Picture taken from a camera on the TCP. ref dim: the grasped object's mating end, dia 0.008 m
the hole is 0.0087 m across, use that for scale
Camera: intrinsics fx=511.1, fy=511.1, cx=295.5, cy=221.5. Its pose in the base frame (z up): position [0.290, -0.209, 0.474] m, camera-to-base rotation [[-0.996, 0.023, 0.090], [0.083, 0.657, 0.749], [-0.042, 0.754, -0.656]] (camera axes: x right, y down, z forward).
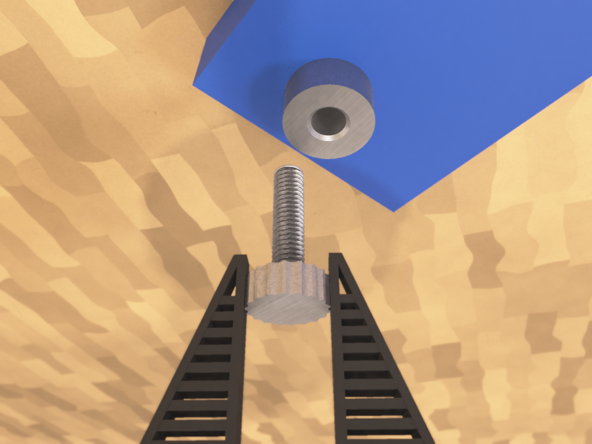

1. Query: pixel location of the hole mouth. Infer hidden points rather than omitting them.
(328, 124)
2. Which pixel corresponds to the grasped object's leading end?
(288, 173)
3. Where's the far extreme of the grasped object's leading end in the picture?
(288, 181)
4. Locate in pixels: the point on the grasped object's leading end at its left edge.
(274, 173)
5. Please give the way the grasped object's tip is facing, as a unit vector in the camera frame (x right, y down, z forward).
[0.00, -0.85, 0.52]
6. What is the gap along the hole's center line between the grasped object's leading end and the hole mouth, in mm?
3 mm
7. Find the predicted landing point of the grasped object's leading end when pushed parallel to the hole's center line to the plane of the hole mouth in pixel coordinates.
(289, 164)
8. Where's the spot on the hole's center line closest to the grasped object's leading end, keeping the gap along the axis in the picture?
(328, 132)
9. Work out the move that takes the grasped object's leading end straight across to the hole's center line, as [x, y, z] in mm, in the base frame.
[-10.8, -12.9, 0.0]
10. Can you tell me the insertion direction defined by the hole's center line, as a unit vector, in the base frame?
[0.00, 0.00, -1.00]
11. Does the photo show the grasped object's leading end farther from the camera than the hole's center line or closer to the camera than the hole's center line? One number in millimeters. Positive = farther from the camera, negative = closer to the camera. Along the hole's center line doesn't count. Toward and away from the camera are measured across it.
14
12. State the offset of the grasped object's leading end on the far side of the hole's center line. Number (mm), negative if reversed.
14
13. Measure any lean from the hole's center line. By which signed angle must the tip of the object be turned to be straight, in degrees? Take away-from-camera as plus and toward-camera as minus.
+10°
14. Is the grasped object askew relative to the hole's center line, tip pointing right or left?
left
